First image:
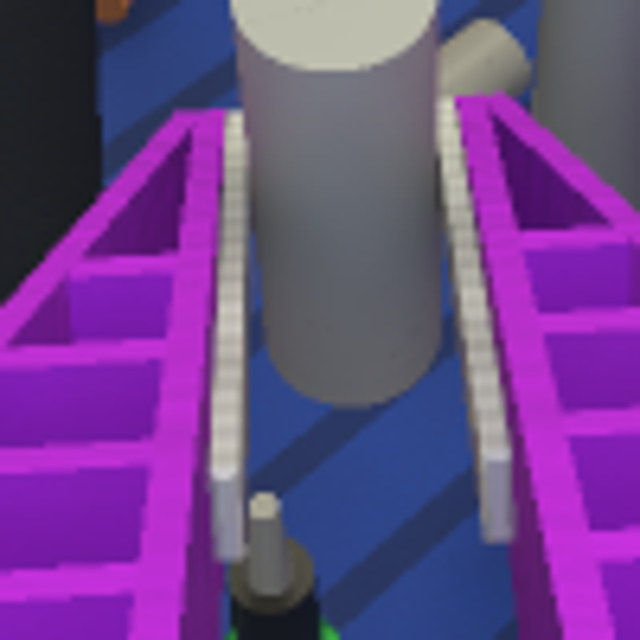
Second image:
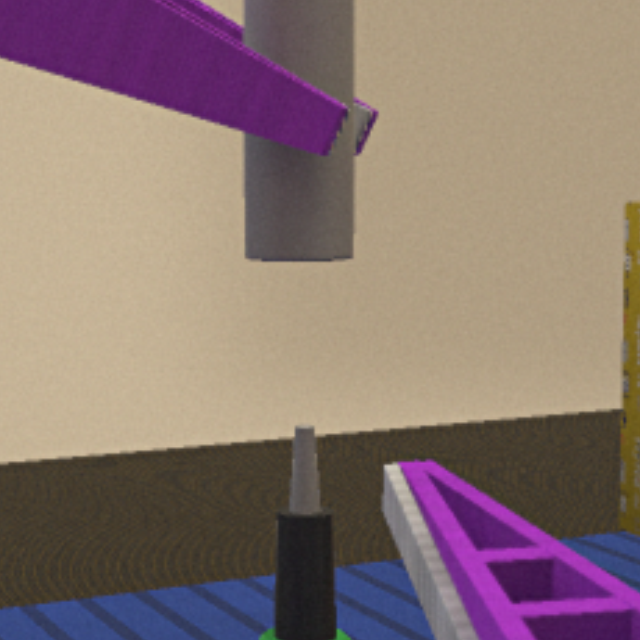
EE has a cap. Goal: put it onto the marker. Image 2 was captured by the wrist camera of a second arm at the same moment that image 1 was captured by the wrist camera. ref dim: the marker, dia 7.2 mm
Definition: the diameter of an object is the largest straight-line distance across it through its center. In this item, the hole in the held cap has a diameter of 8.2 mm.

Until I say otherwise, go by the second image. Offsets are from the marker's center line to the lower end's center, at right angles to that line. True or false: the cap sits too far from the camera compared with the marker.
False
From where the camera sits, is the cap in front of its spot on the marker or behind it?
in front
